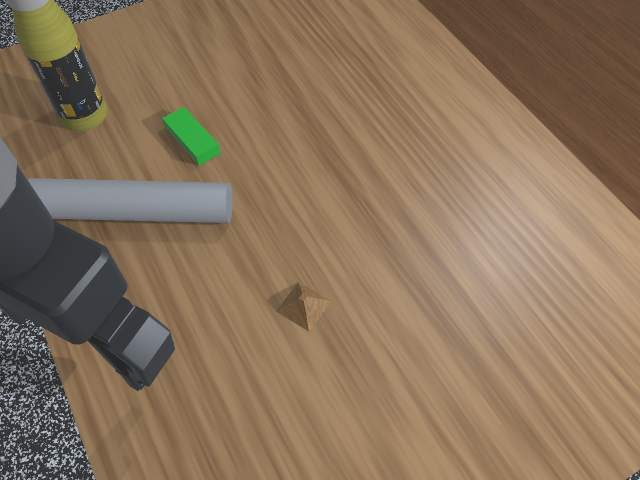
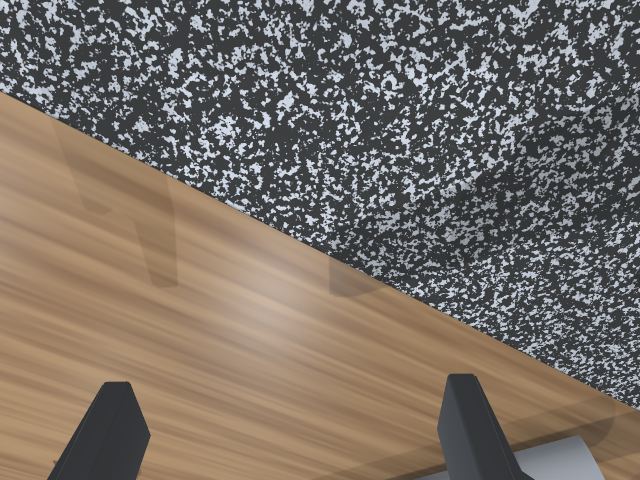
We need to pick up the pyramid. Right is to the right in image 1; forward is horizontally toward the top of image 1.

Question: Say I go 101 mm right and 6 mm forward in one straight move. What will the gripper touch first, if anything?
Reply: Nothing
